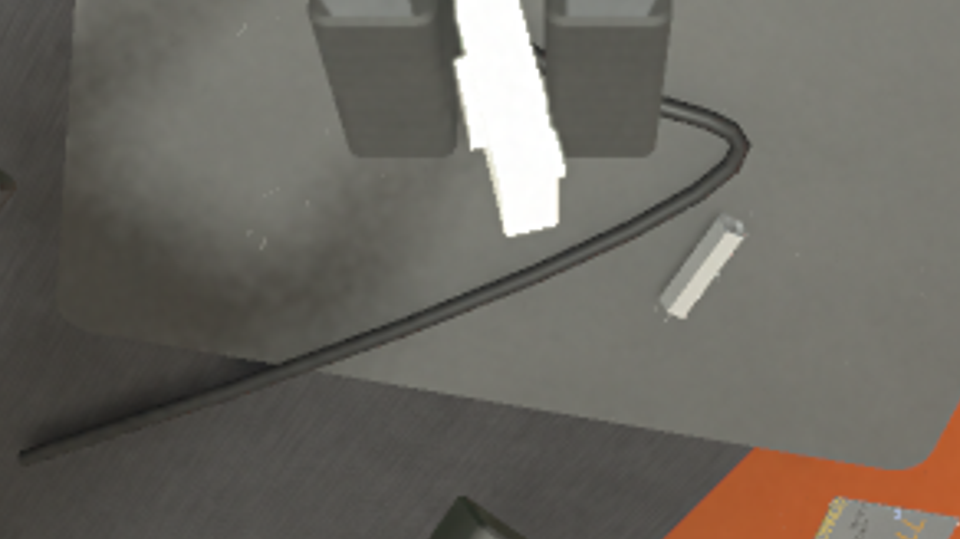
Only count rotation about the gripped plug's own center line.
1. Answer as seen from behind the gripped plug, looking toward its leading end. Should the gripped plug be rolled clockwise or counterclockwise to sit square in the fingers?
clockwise

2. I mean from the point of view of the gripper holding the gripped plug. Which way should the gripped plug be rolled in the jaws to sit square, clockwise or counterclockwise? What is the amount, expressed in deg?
clockwise, 14.1 deg
